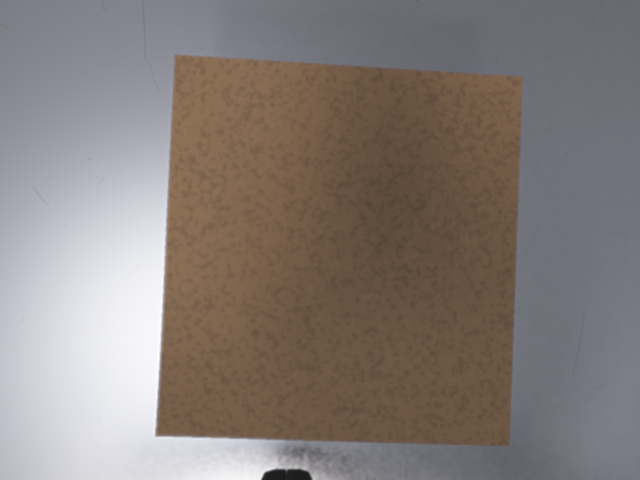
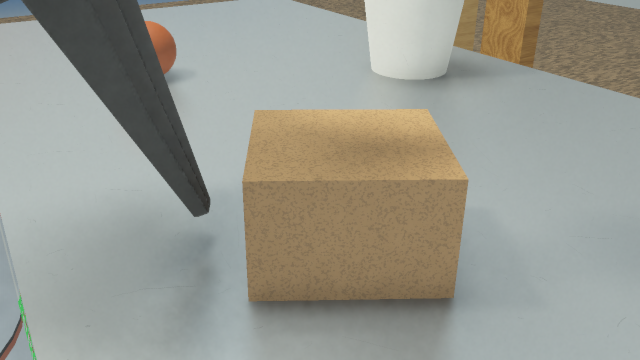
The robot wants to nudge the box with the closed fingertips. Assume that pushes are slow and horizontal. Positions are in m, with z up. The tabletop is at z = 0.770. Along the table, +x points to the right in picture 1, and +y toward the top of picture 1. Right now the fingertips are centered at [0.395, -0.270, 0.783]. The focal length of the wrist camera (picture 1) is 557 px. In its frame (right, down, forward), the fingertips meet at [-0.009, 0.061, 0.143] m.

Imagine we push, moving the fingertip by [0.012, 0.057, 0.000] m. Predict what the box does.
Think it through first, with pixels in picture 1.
The push goes from [286, 476] to [333, 254].
In picture 1, it goes mostly up.
The center of mass is at [333, 252].
The push's line passes through the center of mass.
Pushing up, through the center of mass, slides it with almost no turn.
Answer: It slides along with almost no turn.
